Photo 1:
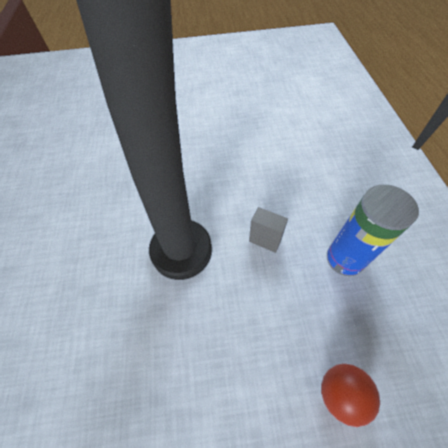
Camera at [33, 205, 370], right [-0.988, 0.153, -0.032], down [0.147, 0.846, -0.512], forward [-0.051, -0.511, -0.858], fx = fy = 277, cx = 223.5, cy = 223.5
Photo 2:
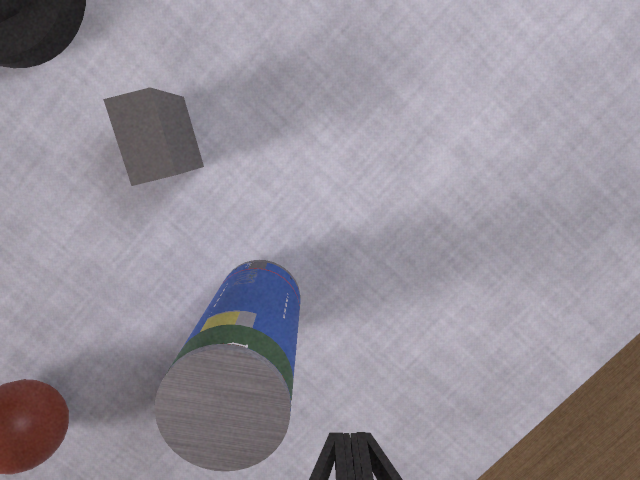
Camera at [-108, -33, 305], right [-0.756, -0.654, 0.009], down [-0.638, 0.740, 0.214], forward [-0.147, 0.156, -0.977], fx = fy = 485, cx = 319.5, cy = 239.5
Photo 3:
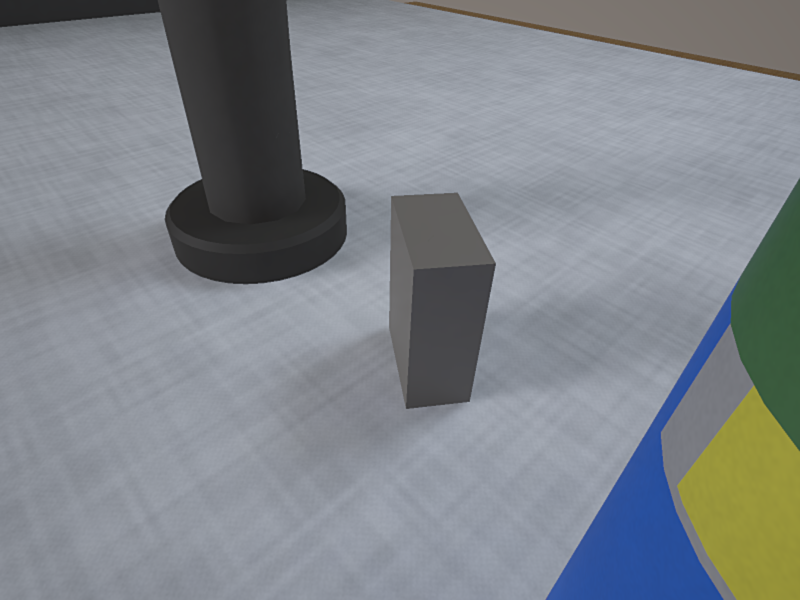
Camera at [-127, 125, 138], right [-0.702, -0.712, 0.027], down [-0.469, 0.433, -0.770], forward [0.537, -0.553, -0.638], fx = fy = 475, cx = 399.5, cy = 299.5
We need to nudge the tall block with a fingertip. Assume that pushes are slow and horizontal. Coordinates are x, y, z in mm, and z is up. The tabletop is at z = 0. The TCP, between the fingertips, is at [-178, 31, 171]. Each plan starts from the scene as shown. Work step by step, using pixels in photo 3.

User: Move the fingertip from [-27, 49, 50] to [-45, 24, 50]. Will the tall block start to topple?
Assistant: Center of mass: [431, 301]
Path: [343, 262] to [437, 255]
The push is 50 mm up, and the edge of the base is 12 mm past the center of mass.
Tipping takes table friction over about 0.2, and most tables have more.
Answer: Yes

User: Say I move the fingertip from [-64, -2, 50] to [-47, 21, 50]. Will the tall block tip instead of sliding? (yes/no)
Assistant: Center of mass: [431, 301]
Path: [529, 250] to [447, 256]
The push is 50 mm up, and the edge of the base is 12 mm past the center of mass.
Tipping takes table friction over about 0.2, and most tables have more.
Answer: yes
